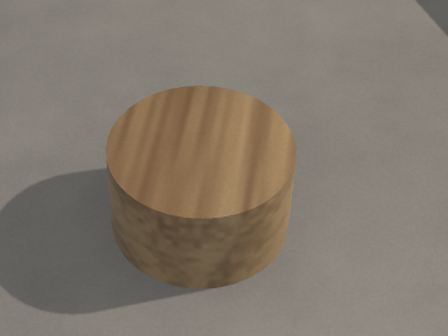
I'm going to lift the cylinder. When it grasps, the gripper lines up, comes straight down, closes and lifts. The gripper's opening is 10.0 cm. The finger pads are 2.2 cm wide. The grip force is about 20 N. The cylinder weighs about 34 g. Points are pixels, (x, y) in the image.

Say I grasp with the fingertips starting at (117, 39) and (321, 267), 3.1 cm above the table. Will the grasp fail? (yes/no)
yes
